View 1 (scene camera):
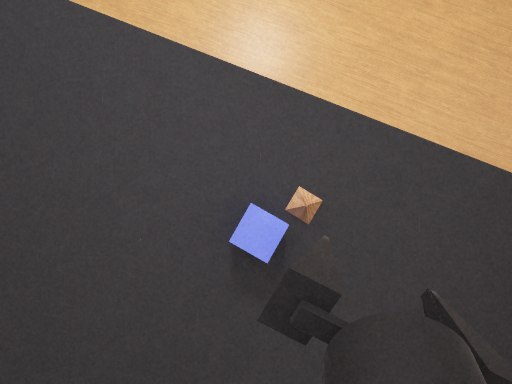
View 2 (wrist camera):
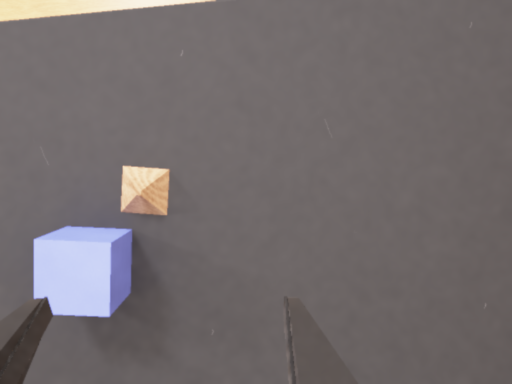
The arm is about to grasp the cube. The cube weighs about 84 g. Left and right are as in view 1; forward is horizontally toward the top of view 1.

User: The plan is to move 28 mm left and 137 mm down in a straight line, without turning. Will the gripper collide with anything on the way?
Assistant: Yes.
